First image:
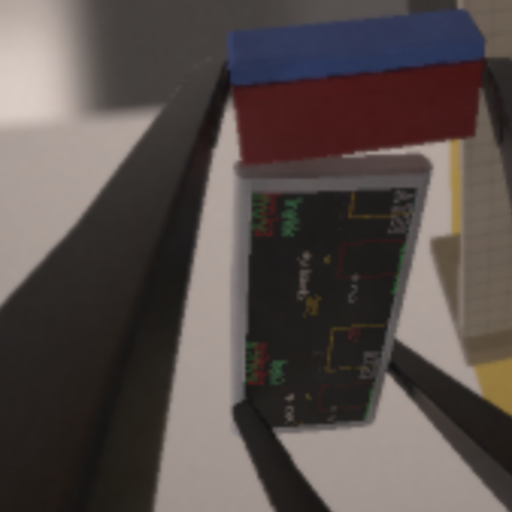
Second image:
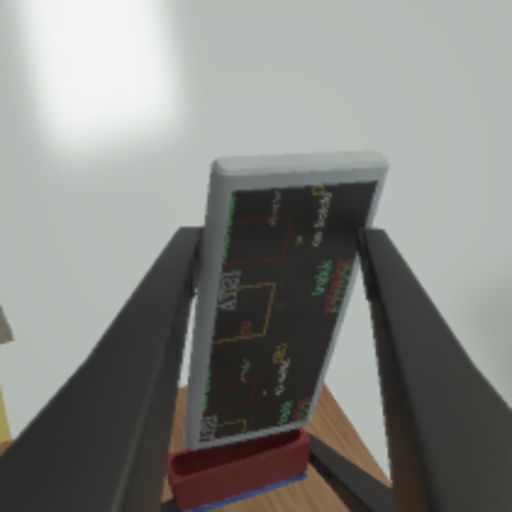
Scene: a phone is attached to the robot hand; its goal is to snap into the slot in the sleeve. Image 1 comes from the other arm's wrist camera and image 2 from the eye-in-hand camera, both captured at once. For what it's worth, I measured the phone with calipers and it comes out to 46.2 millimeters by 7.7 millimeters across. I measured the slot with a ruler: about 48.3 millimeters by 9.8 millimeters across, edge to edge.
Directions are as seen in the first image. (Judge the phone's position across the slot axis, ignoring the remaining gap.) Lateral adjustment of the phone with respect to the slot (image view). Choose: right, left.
Right
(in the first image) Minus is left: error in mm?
-4.6 mm
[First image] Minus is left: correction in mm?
4.6 mm
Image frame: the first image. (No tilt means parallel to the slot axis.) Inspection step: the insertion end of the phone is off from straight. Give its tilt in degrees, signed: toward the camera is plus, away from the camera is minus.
-6°
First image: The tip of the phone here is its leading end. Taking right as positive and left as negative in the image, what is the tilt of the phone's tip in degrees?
7°
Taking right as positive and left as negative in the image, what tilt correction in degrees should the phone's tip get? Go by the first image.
-7°
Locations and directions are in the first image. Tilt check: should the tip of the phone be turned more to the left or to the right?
left
